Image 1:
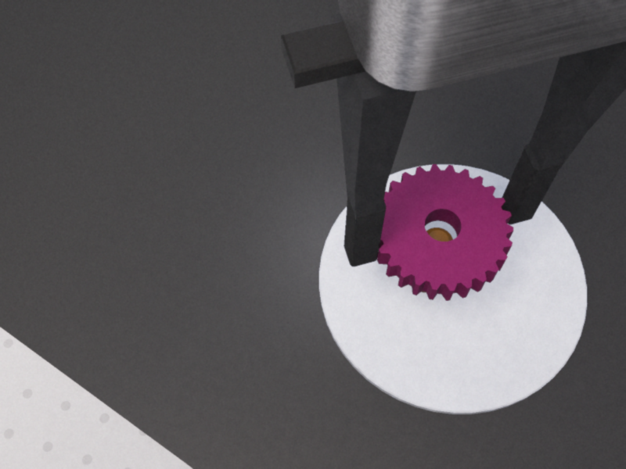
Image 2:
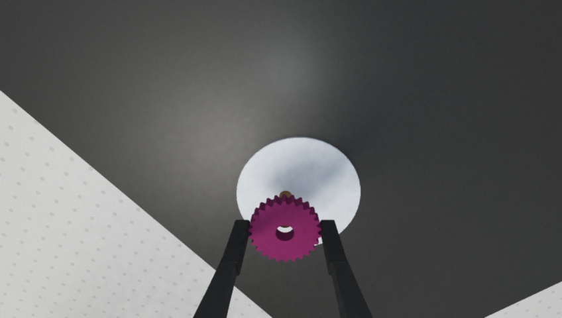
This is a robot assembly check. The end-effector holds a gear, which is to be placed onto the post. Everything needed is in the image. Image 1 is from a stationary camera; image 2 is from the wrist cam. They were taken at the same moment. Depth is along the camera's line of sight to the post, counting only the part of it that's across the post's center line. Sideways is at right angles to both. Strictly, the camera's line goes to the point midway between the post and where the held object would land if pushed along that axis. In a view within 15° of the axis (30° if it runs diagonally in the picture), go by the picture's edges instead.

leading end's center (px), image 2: (285, 224)

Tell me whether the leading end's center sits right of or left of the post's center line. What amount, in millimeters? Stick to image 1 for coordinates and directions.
0 mm
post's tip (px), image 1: (438, 239)
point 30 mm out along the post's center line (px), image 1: (451, 199)
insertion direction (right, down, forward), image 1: [0.01, 0.43, 0.90]
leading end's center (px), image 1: (439, 236)
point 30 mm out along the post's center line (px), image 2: (284, 253)
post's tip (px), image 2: (285, 222)
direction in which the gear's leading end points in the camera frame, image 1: [0.00, 0.43, 0.90]
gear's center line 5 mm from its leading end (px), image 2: (284, 229)
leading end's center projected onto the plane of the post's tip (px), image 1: (438, 239)
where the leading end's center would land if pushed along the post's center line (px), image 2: (285, 222)
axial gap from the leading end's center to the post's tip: 2 mm
